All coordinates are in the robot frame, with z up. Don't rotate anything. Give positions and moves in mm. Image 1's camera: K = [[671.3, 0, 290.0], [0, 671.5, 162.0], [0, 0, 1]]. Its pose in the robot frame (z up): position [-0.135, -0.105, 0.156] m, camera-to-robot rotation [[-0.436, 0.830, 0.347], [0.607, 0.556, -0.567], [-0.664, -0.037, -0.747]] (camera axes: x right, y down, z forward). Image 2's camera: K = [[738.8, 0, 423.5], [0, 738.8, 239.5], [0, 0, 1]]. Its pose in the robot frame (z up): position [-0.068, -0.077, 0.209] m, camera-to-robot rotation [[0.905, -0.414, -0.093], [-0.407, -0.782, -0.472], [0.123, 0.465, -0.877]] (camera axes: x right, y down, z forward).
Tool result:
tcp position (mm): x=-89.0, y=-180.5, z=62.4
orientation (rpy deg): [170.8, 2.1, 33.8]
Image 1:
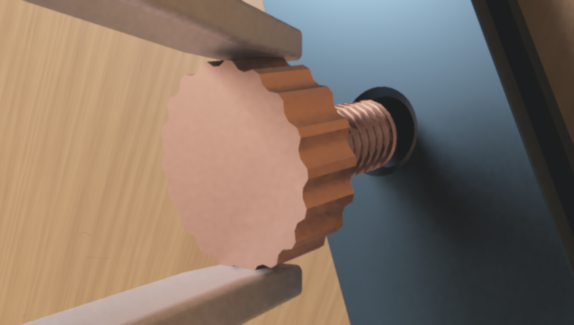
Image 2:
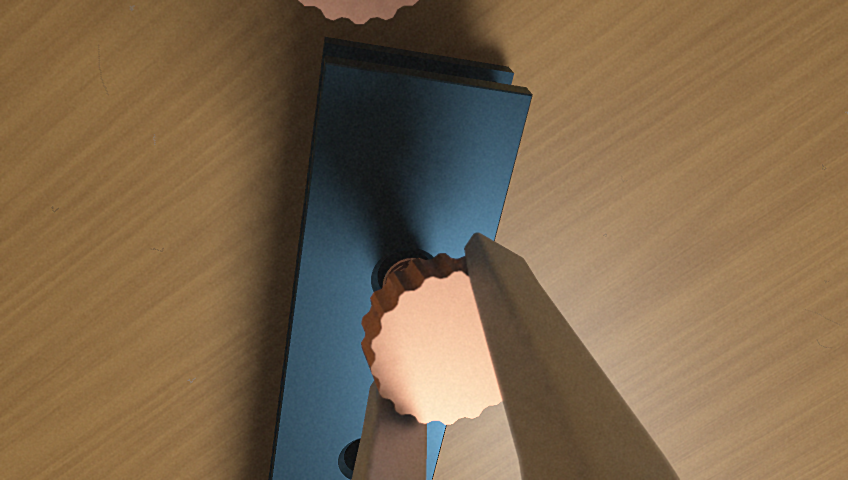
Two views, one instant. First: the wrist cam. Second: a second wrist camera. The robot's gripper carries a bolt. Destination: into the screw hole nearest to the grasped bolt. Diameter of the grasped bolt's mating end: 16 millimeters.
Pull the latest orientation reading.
[170.8, 2.1, 33.8]
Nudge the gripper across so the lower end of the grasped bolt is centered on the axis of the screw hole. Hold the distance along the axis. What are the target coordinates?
x=-89.7, y=-181.3, z=62.4
